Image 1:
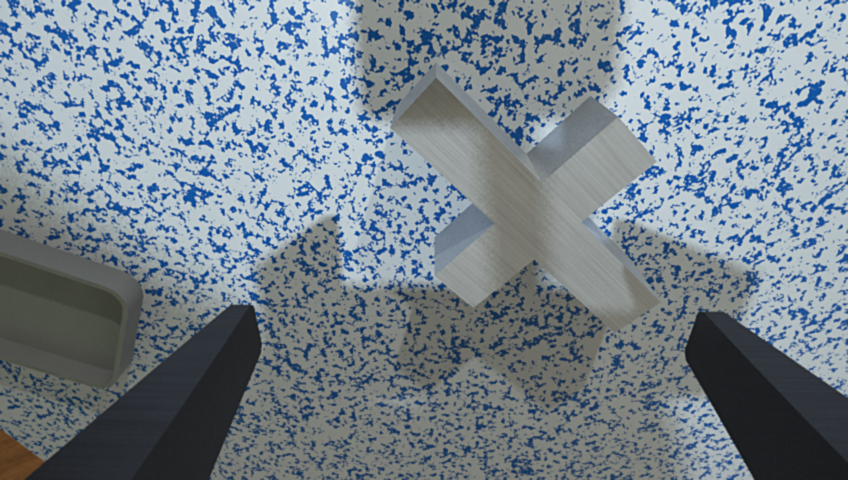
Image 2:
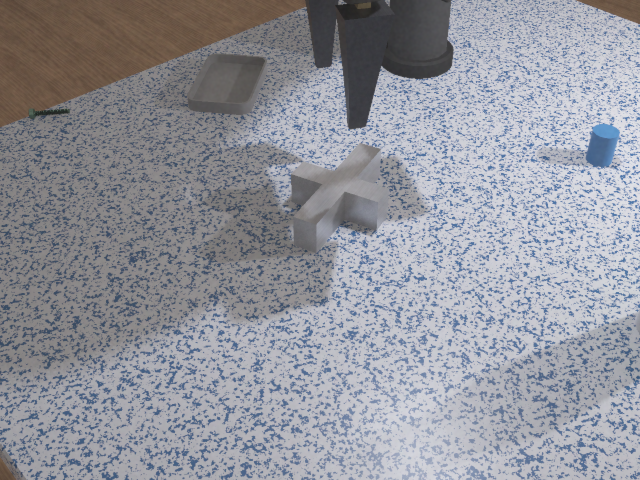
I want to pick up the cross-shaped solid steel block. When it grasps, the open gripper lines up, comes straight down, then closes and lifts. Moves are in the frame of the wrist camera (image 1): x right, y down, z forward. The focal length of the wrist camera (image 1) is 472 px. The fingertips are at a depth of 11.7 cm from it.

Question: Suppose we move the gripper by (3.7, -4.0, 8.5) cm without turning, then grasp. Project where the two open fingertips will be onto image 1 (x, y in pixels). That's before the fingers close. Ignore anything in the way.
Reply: (414, 196) and (665, 198)

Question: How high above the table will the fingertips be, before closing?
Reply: 1.3 cm

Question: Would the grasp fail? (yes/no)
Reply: no
